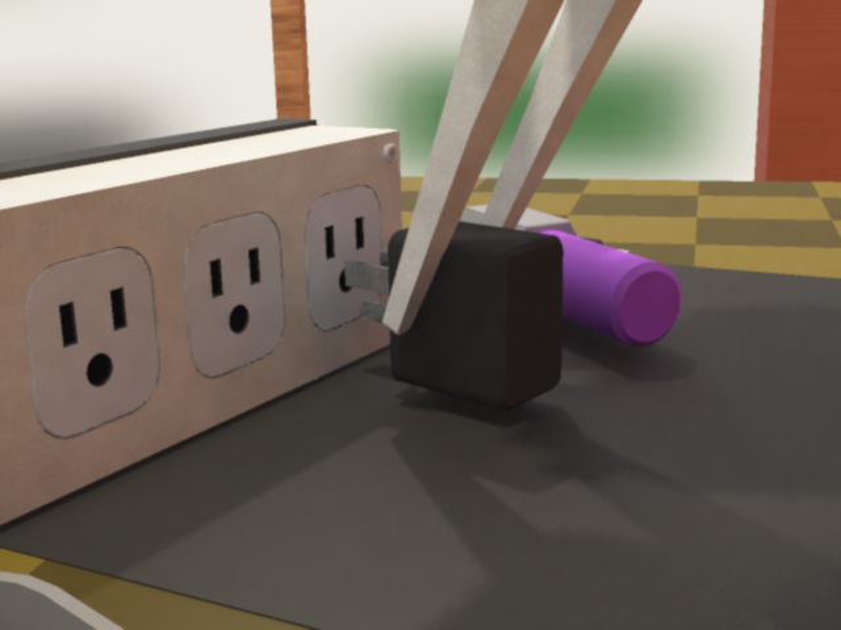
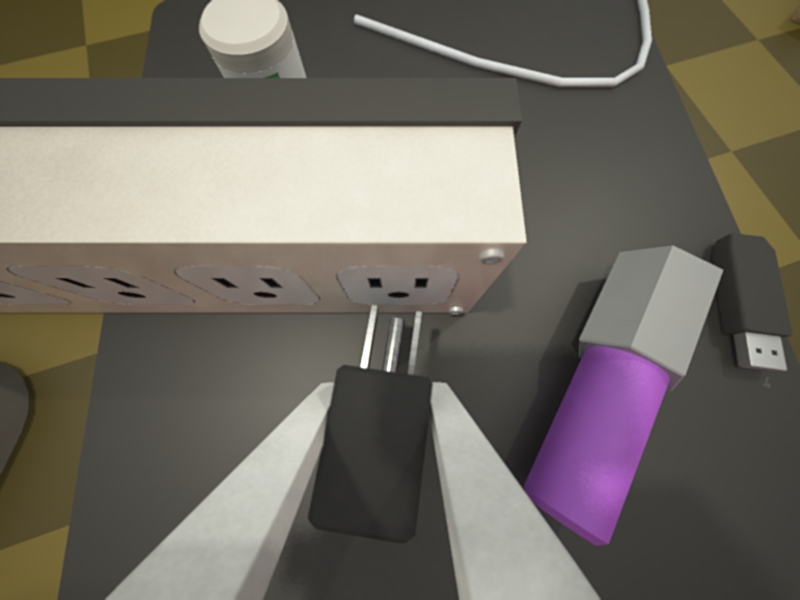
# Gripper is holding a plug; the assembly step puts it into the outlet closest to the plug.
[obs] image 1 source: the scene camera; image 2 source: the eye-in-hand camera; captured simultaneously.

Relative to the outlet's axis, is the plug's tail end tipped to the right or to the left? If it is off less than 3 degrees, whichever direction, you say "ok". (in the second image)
left
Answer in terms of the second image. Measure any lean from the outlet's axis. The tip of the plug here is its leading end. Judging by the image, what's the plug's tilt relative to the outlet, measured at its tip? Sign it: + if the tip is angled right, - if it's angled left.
8°
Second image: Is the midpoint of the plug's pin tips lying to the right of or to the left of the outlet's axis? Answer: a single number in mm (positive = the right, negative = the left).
0
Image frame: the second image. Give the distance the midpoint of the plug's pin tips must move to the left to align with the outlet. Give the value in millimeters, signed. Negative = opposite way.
0
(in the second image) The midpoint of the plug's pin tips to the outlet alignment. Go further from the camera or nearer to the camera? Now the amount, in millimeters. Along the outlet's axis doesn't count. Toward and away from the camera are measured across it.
7 mm nearer
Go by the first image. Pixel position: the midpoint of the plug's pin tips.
(364, 287)
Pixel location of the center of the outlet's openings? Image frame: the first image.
(345, 257)
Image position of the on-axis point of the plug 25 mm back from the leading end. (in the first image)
(440, 303)
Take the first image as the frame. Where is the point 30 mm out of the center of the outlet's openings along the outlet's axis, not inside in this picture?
(446, 269)
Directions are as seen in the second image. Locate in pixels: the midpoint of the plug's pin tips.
(397, 313)
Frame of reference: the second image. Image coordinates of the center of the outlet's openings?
(398, 289)
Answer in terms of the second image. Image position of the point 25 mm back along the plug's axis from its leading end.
(384, 397)
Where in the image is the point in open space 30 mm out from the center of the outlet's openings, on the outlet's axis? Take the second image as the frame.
(398, 396)
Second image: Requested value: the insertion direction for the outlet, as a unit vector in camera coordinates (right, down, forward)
[0.00, -0.96, 0.27]
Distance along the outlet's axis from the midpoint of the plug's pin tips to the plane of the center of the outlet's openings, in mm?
6 mm
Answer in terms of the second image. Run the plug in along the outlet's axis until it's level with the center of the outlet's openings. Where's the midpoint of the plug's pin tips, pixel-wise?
(397, 296)
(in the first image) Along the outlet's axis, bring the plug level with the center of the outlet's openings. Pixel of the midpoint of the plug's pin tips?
(346, 284)
